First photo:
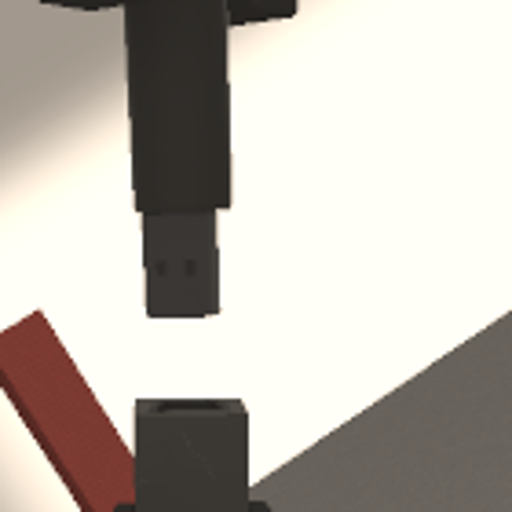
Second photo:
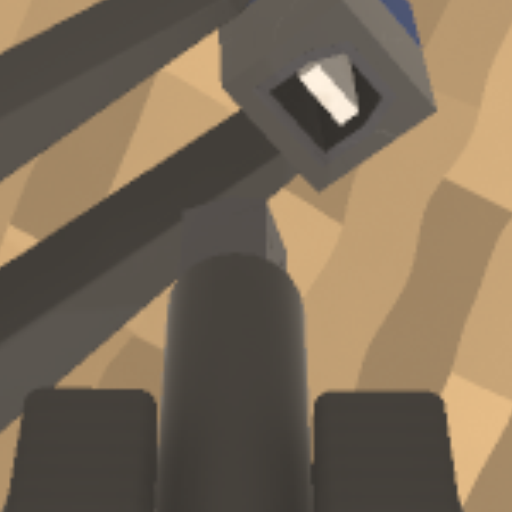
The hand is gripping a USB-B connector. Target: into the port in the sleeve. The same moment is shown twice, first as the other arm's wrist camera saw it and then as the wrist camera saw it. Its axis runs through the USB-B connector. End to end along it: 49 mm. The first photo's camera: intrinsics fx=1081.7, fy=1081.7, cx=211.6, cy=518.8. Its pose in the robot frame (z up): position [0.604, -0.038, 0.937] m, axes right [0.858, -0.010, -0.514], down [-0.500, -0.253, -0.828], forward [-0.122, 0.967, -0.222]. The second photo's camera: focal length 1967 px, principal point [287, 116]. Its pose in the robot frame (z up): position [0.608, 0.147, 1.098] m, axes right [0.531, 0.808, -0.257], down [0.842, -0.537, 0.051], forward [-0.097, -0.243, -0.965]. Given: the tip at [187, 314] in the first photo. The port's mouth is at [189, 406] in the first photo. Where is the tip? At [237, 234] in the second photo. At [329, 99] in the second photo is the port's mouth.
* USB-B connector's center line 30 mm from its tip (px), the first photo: [177, 47]
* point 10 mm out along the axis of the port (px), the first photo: [189, 330]
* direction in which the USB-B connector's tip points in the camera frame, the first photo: [0.03, 0.96, 0.27]
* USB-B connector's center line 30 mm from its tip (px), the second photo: [234, 440]
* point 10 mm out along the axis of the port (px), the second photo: [337, 151]
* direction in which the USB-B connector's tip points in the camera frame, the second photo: [-0.02, -0.47, 0.88]
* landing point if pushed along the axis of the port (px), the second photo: [233, 162]
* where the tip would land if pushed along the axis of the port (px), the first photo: [188, 419]
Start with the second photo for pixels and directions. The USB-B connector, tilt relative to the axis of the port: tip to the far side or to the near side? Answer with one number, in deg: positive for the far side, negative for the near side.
1
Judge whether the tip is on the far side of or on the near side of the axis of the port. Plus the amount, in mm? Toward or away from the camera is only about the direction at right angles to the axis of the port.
far side, 5.8 mm
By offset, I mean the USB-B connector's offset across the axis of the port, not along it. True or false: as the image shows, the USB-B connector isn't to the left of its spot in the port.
False
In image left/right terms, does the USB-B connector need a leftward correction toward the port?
No
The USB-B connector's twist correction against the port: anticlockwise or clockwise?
The twist correction is anticlockwise.
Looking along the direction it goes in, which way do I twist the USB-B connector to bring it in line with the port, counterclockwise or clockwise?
Twist it 19° counterclockwise.
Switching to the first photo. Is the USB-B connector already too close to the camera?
Yes
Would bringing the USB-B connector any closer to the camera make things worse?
Yes
